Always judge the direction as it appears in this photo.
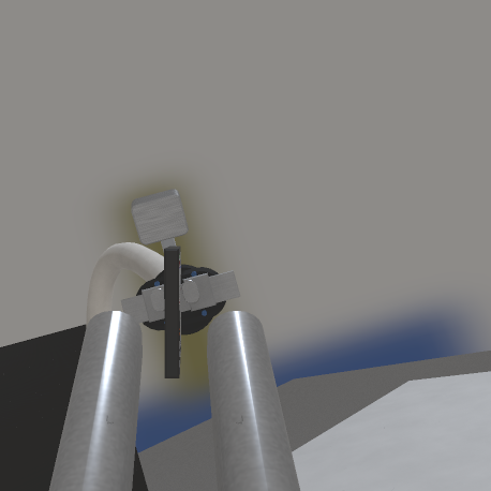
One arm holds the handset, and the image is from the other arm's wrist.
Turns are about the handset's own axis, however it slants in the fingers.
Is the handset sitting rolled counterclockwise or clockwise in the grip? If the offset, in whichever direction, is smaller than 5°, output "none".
clockwise
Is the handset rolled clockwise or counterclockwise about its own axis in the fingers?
clockwise
